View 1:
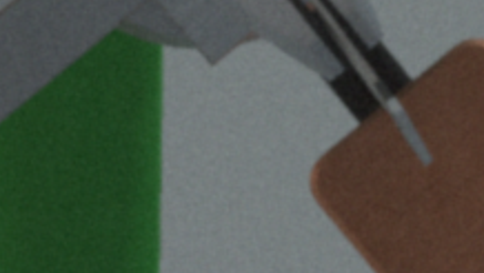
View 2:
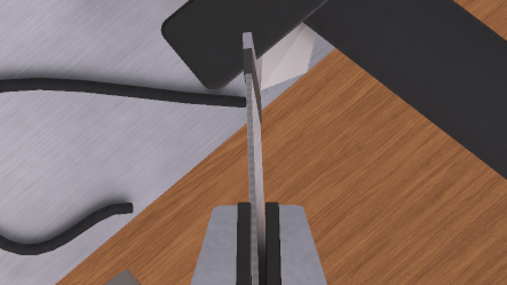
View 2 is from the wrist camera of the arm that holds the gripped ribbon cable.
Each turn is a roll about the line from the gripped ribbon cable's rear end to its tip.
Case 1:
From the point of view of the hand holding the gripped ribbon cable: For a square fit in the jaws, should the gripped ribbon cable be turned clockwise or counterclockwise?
Clockwise
